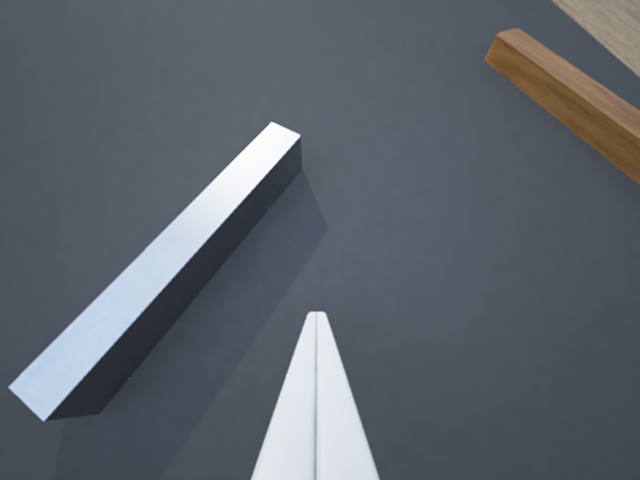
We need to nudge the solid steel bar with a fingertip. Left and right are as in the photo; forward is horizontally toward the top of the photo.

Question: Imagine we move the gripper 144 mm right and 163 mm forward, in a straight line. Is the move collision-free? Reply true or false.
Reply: true

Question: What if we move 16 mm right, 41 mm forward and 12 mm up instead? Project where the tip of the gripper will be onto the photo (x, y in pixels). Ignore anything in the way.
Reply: [352, 220]
